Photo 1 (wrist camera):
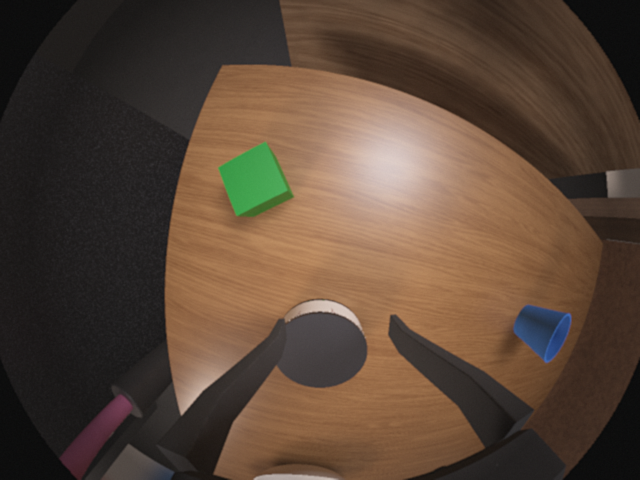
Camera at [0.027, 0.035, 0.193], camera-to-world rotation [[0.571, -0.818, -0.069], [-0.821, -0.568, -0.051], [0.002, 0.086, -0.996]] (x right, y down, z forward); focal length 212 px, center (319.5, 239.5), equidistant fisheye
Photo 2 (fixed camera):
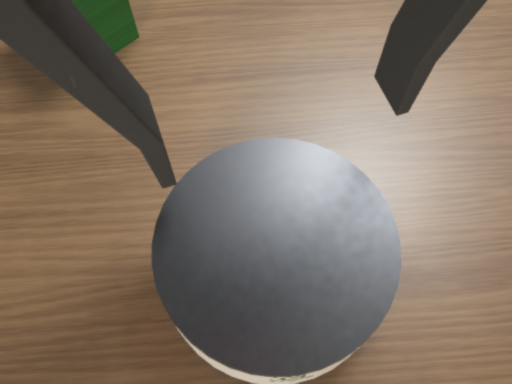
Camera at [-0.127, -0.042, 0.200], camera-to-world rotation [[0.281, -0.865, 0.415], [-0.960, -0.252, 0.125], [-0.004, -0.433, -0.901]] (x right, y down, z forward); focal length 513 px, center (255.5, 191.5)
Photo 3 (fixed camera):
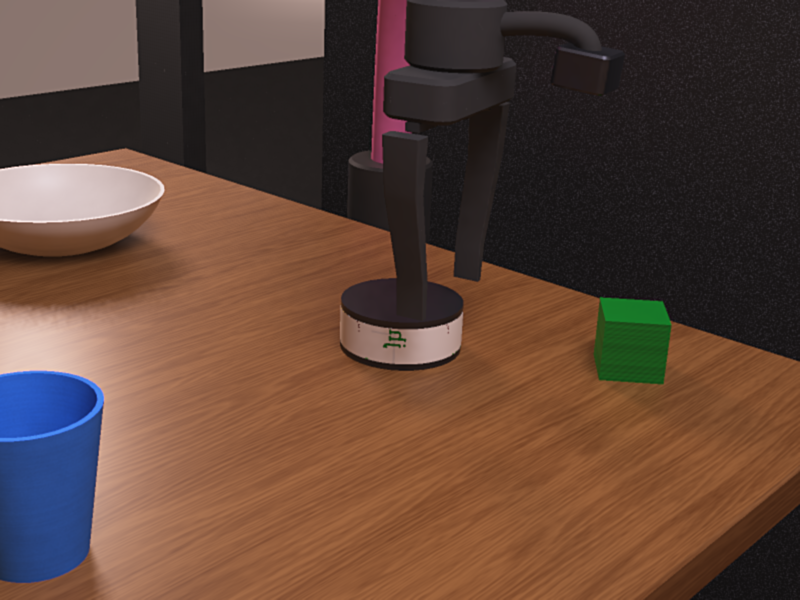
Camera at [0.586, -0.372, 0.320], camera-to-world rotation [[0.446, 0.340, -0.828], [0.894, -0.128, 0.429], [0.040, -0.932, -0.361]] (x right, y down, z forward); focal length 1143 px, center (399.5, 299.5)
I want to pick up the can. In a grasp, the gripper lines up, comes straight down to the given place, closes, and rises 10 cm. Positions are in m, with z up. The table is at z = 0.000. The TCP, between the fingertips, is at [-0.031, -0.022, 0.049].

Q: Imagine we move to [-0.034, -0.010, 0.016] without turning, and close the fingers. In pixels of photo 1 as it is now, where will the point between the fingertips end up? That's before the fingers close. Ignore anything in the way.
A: [322, 306]

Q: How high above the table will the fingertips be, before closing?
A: 0.016 m

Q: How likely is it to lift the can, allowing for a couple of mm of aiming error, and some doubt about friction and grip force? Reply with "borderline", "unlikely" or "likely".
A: unlikely

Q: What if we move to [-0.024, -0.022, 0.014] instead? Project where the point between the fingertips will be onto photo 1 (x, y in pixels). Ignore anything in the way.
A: [339, 304]

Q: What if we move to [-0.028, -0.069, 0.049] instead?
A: [385, 350]

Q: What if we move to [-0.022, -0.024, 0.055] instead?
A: [348, 325]
